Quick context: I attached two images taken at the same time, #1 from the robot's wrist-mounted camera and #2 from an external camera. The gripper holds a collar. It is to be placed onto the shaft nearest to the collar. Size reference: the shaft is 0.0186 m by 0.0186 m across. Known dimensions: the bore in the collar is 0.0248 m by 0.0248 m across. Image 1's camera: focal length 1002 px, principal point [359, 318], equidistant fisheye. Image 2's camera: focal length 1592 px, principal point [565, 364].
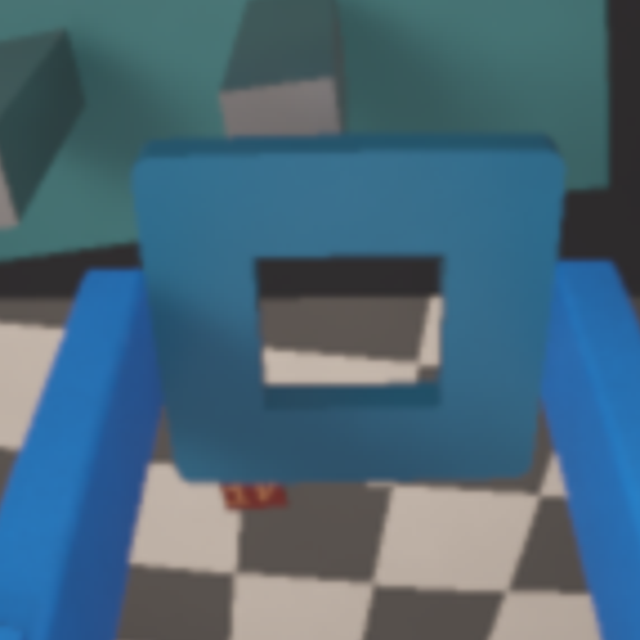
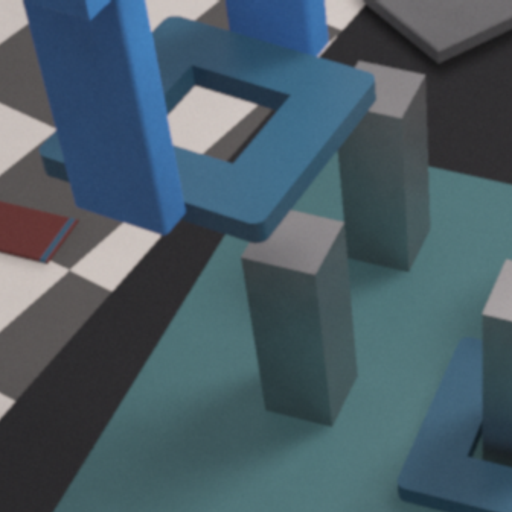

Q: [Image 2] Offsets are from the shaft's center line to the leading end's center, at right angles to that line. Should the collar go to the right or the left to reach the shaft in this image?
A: The right
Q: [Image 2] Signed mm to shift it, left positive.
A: -13.8 mm
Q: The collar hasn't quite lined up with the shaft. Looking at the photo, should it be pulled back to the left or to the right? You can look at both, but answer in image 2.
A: It should be pulled back to the right.
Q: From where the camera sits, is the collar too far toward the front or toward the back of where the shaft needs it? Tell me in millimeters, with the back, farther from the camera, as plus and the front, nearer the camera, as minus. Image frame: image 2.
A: -3.1 mm
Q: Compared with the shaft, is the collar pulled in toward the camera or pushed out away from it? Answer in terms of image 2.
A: Pulled in
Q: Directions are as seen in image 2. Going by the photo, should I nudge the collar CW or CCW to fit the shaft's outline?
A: Nudge it 6.4° CCW.
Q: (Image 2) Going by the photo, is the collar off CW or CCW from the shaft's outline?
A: It's off 6.4° CW.
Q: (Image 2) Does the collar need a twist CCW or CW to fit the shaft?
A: It needs a 6.4° twist CCW.
